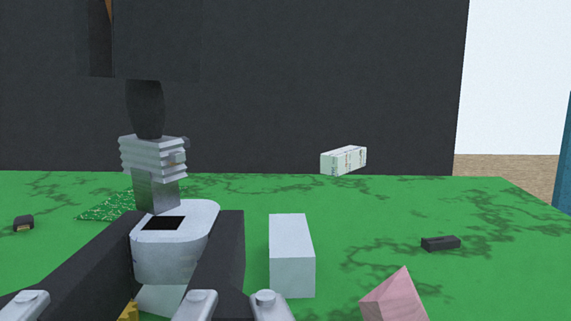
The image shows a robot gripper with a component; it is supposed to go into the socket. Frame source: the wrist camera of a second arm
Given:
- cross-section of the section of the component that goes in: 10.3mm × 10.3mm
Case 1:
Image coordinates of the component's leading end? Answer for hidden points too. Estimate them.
[158, 207]
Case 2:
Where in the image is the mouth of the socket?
[164, 222]
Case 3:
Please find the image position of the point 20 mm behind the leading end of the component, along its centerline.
[151, 150]
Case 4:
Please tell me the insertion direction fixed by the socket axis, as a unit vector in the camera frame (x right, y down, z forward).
[0.01, 0.97, 0.26]
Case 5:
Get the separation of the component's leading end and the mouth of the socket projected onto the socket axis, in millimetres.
4.7
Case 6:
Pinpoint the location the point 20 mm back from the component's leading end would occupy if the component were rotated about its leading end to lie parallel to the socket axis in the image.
[152, 150]
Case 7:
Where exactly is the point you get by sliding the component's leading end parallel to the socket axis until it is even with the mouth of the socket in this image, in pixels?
[160, 220]
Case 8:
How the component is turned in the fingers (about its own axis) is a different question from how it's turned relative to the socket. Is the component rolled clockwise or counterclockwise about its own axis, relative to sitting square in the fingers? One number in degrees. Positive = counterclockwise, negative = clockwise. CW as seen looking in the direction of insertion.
+2
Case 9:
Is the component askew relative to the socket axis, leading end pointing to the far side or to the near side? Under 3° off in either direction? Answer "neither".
neither
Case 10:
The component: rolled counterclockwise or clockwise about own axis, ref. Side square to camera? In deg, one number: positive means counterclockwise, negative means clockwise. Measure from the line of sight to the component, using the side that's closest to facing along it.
+34
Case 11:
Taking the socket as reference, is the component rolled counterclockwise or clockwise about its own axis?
clockwise
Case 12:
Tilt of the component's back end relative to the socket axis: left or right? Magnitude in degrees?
1° left
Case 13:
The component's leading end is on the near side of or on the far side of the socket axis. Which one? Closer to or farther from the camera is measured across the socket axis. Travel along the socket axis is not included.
far side
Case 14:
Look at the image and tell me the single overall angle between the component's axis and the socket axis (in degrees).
2
